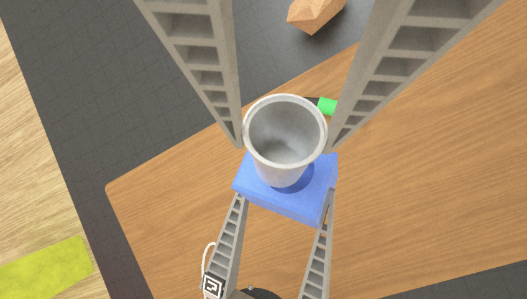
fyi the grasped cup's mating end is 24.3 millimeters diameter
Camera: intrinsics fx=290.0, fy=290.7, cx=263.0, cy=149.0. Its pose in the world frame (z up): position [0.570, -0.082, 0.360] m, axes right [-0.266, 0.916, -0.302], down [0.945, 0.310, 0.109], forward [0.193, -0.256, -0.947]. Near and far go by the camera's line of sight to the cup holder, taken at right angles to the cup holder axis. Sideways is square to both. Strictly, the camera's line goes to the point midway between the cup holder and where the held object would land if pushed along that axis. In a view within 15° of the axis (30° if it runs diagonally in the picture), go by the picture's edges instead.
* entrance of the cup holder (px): [288, 168]
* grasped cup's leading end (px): [279, 164]
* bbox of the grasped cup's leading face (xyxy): [255, 143, 303, 187]
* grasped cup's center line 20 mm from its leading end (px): [281, 147]
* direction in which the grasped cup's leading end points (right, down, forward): [-0.01, 0.43, 0.90]
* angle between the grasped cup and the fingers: 0°
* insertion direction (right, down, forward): [0.23, 0.36, 0.90]
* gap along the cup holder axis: 12.3 mm
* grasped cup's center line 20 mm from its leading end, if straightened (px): [271, 151]
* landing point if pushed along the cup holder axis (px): [283, 171]
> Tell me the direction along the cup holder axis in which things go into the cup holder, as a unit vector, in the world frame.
[0.45, 0.09, -0.89]
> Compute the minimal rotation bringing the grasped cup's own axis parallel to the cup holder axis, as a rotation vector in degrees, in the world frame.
[10, 9, 6]
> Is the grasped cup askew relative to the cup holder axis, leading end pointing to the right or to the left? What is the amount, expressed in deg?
14° left
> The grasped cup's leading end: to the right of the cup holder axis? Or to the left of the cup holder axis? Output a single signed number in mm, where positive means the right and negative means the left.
-3.3
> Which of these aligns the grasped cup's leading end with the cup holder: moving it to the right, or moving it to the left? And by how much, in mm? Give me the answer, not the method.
3.3 mm right
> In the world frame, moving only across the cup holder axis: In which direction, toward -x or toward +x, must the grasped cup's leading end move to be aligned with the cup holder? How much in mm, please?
2.3 mm -x
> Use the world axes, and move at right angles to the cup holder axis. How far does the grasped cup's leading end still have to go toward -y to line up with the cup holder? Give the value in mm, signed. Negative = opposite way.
-2.1
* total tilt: 14°
